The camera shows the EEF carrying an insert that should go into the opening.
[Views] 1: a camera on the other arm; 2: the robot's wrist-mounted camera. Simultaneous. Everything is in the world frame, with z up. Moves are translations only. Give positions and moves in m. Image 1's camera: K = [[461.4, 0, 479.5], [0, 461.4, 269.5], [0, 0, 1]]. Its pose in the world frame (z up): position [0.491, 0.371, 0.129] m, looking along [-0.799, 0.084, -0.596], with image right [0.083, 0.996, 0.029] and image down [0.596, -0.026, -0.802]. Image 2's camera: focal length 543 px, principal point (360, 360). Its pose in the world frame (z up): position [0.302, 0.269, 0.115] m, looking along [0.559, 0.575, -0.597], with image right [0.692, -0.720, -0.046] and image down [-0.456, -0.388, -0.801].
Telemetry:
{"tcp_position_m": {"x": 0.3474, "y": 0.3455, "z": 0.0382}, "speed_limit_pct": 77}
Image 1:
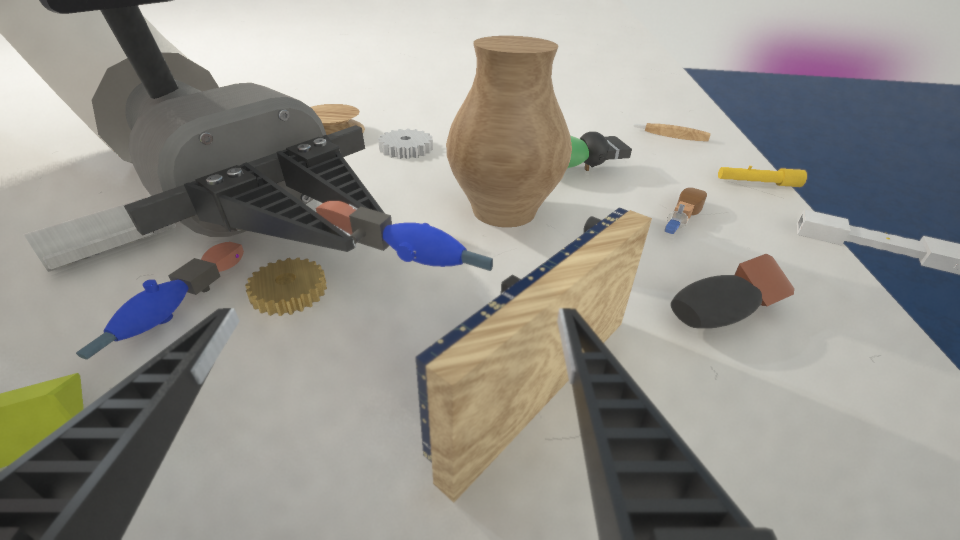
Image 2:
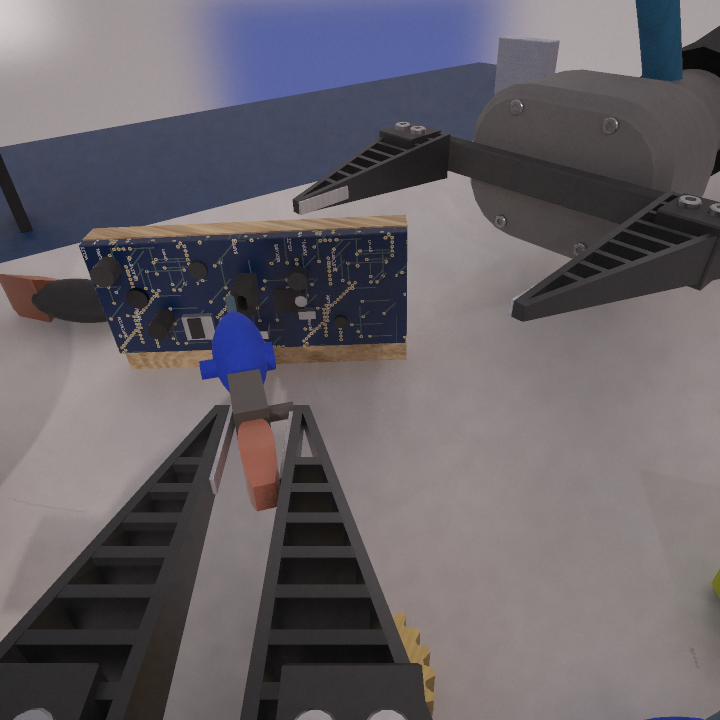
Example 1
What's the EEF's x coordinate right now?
0.3474

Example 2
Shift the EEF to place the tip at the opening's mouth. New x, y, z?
{"x": 0.3537, "y": 0.3499, "z": 0.0332}

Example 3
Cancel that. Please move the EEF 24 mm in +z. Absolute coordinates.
{"x": 0.3474, "y": 0.3455, "z": 0.0622}
